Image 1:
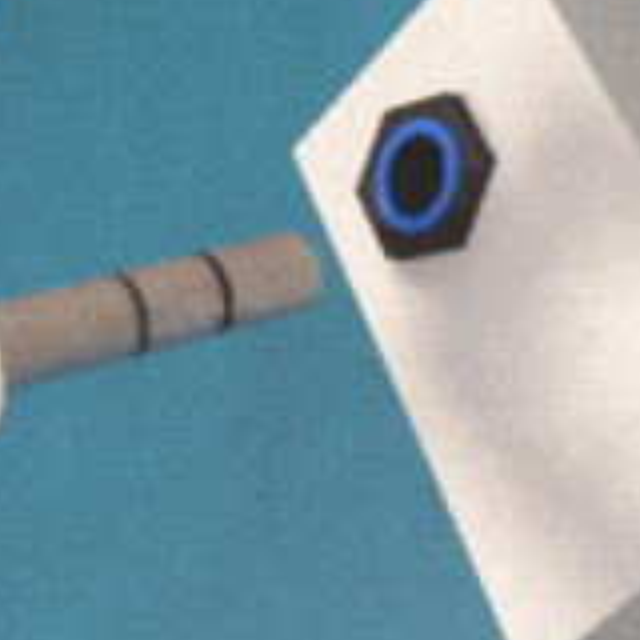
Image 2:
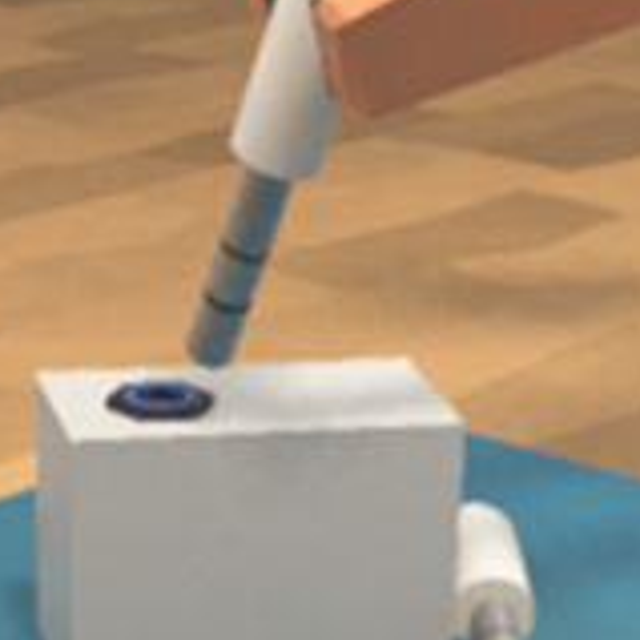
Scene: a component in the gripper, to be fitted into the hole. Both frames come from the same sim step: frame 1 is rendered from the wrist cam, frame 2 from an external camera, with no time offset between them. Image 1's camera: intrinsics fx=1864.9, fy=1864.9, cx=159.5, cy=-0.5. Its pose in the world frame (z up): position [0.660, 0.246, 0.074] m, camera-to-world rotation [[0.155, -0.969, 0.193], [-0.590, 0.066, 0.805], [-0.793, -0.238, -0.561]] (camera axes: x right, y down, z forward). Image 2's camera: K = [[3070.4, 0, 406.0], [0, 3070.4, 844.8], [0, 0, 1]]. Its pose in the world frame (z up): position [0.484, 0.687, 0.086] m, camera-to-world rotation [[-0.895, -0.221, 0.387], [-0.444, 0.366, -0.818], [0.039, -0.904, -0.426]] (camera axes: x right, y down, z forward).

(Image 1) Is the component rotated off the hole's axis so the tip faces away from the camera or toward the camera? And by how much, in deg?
toward, 3°
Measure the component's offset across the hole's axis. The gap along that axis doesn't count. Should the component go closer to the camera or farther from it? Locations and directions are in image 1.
Closer
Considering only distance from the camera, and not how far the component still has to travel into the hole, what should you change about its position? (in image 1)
Move it closer to the camera
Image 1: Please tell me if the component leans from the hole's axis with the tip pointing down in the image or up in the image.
up
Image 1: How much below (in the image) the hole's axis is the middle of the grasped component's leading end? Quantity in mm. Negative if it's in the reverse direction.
9
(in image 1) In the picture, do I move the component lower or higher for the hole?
Move it higher in the picture.
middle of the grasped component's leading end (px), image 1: (305, 268)
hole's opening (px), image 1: (415, 175)
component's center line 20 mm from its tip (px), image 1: (87, 325)
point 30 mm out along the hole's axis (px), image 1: (117, 97)
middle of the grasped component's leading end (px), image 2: (206, 359)
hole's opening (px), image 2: (160, 395)
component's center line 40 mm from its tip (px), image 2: (301, 81)
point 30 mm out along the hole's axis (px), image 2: (161, 163)
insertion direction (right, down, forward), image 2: [-0.04, 0.90, 0.43]
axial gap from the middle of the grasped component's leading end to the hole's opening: 7 mm
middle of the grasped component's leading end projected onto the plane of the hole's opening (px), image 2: (206, 413)
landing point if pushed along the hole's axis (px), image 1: (370, 281)
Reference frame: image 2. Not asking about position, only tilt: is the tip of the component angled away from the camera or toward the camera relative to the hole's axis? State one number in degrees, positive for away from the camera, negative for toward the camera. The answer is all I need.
16
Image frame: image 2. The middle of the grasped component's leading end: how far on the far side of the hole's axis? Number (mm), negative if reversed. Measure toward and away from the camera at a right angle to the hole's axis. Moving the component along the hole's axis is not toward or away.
-8
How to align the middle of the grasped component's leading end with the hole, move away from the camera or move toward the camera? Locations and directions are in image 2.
away
